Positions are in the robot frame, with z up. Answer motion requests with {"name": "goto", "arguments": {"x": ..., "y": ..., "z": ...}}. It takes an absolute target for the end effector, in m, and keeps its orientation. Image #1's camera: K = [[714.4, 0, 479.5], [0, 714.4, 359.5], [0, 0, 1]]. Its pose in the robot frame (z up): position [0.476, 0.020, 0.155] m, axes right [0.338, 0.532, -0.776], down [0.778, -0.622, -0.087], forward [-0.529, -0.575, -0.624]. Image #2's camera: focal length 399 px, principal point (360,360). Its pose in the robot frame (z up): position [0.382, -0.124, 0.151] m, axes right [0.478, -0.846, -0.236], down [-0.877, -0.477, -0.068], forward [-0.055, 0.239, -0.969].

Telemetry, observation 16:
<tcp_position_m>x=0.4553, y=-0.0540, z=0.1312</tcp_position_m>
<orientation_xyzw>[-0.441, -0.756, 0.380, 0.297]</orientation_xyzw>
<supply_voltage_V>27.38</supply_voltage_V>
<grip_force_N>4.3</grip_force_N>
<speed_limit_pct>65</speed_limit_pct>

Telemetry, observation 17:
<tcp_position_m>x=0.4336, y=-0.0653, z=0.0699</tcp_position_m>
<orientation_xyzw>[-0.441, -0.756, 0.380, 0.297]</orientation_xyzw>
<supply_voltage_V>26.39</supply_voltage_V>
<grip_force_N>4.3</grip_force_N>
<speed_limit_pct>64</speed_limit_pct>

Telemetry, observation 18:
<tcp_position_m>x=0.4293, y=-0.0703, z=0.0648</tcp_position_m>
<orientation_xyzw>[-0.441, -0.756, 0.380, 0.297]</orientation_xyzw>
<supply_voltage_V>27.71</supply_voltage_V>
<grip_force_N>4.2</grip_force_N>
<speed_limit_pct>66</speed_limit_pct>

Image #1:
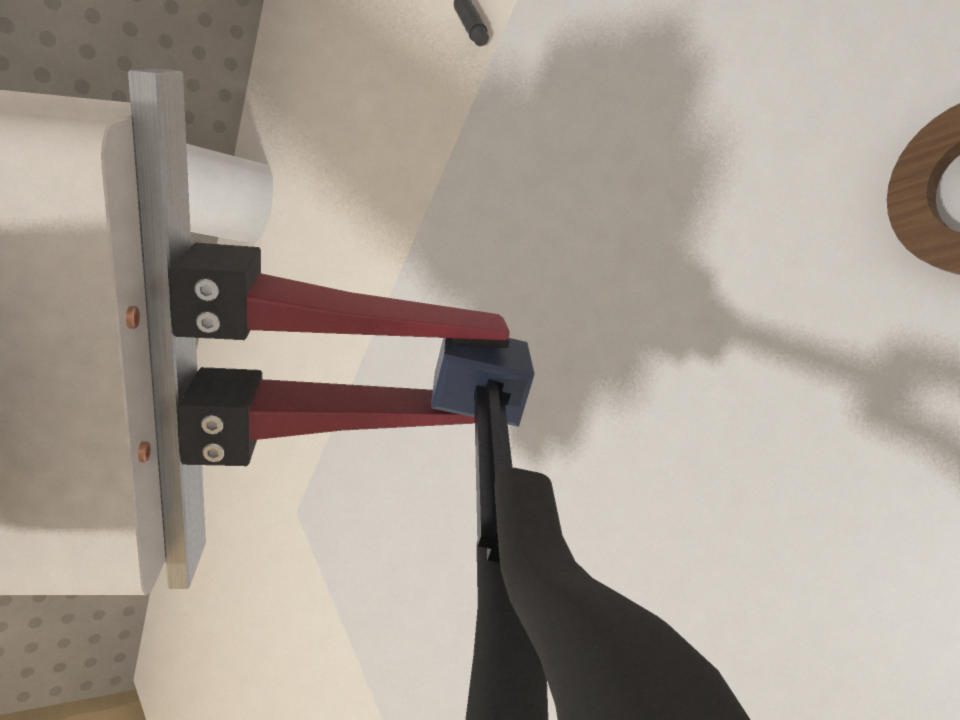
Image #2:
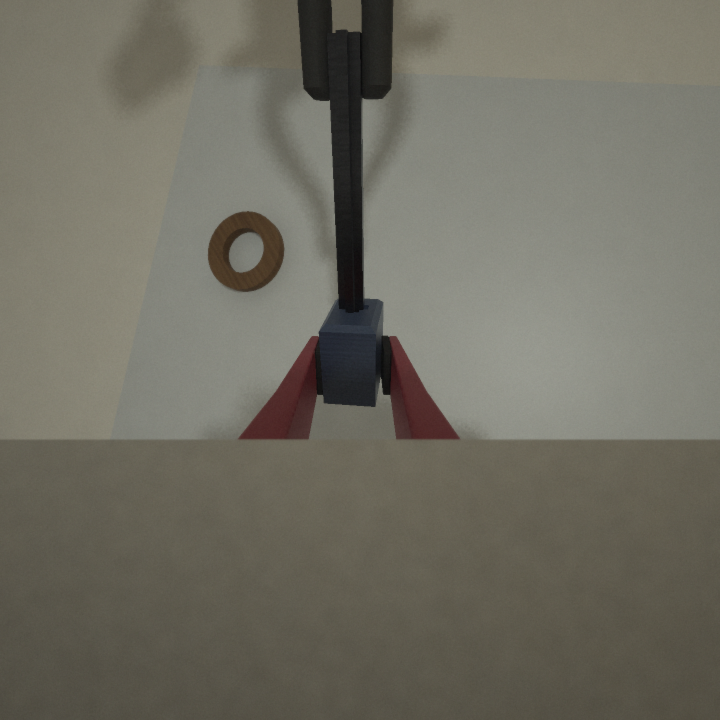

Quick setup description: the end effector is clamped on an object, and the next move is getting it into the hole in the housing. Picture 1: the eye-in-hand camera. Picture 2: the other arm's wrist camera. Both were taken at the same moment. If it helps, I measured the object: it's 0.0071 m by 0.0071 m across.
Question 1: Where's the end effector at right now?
x=0.4293, y=-0.0703, z=0.0648
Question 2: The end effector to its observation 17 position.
{"name": "goto", "arguments": {"x": 0.4336, "y": -0.0653, "z": 0.0699}}
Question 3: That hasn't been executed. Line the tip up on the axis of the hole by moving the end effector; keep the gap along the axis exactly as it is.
{"name": "goto", "arguments": {"x": 0.4303, "y": -0.0705, "z": 0.0635}}
